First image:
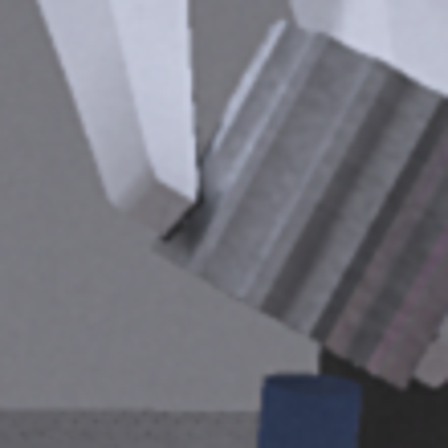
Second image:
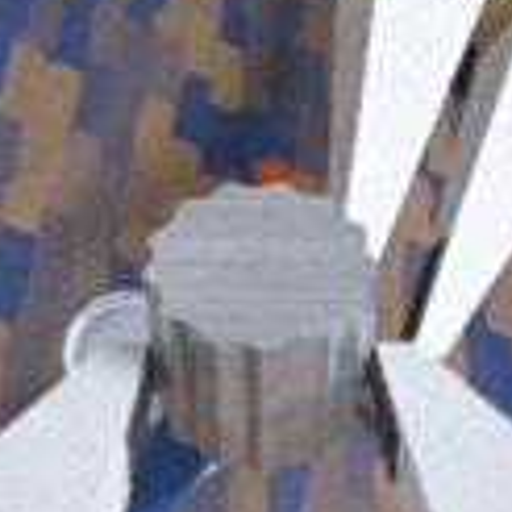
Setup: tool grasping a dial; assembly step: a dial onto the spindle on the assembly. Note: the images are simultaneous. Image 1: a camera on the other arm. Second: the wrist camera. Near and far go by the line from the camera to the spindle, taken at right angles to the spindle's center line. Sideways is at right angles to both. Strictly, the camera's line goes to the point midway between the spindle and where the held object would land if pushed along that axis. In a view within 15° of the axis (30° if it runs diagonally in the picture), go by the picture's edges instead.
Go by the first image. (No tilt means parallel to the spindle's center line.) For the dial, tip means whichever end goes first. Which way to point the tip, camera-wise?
Away from the camera.

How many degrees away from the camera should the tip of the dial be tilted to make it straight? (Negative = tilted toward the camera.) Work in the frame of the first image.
11°

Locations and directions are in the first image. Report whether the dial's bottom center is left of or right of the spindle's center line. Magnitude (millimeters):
4 mm left

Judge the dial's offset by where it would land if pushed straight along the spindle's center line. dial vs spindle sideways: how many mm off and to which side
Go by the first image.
4 mm, left

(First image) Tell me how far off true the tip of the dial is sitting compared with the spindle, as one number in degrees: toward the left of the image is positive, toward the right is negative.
24°

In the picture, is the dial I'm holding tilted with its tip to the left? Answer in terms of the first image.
Yes

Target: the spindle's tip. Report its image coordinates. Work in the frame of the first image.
(312, 383)

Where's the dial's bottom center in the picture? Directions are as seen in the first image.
(277, 320)

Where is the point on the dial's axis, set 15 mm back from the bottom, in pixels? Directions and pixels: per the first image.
(363, 166)

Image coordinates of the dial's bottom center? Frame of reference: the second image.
(261, 387)

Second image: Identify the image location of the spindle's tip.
(213, 403)

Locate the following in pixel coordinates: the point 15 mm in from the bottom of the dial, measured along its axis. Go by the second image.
(261, 303)

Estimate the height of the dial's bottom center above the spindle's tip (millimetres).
6

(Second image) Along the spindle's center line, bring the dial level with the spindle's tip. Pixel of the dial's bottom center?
(241, 412)

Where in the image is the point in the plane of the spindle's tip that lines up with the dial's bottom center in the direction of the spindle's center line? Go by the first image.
(271, 383)
